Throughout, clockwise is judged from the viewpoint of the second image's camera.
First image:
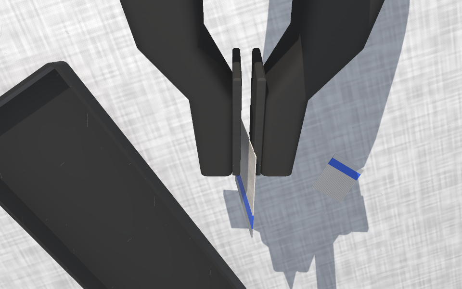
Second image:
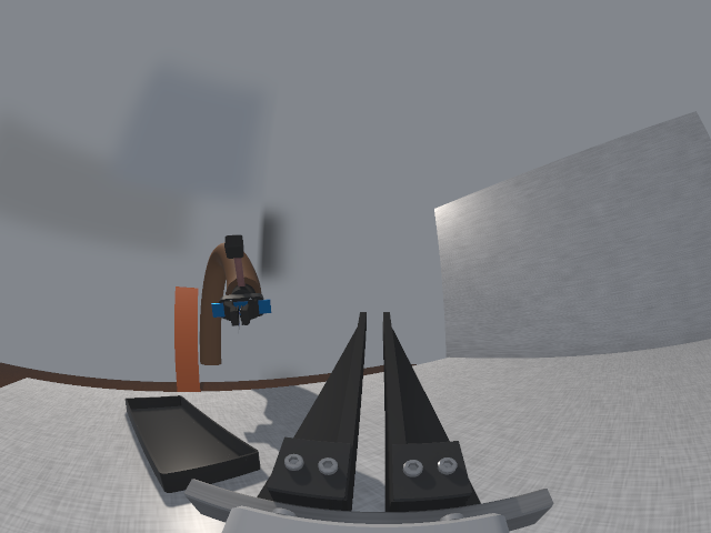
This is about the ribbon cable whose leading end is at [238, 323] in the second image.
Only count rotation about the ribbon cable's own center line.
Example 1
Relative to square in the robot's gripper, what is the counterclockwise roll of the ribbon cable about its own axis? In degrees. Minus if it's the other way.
-10
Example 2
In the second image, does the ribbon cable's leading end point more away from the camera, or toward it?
toward
